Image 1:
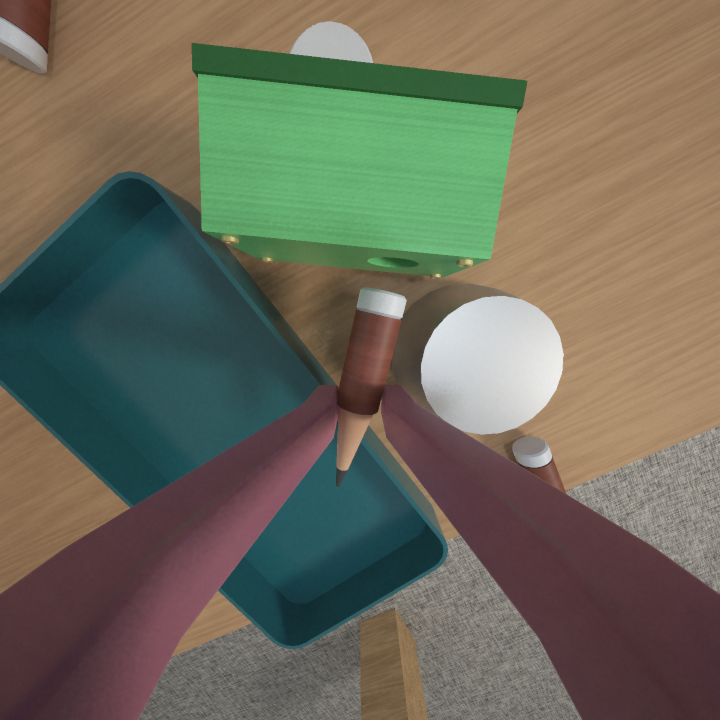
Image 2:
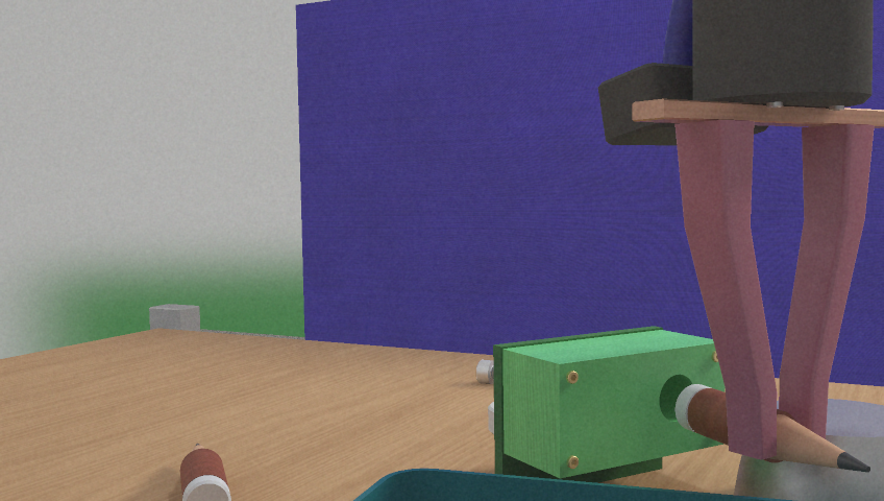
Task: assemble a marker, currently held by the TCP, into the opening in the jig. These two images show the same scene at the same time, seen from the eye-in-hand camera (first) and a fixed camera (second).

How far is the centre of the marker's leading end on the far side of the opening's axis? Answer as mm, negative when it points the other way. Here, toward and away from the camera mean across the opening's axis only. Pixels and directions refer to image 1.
1
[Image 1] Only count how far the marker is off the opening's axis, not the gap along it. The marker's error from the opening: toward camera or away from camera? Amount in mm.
Away from camera, 1 mm.
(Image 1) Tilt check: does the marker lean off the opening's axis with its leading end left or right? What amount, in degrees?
right, 8°
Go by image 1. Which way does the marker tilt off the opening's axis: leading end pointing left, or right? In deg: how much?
right, 8°
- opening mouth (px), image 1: [392, 262]
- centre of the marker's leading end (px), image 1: [384, 292]
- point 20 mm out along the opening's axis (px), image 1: [386, 316]
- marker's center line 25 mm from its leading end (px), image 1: [369, 354]
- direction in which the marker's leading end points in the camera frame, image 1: [0.22, -0.96, -0.19]
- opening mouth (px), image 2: [677, 397]
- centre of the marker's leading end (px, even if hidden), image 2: [693, 406]
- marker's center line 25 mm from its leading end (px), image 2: [735, 421]
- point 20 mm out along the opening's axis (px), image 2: [714, 408]
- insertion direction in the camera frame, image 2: [-0.49, -0.06, 0.87]
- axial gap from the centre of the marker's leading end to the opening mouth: 11 mm
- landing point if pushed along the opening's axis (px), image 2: [673, 401]
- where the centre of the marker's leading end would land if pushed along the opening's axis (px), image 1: [387, 262]
